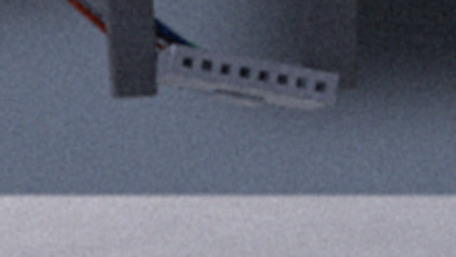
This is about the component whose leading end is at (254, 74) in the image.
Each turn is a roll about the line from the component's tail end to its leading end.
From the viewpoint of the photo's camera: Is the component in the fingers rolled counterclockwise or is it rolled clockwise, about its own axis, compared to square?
Clockwise
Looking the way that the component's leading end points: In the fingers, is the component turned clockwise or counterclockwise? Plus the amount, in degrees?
Counterclockwise, 12°
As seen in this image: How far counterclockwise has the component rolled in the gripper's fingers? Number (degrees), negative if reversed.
-12
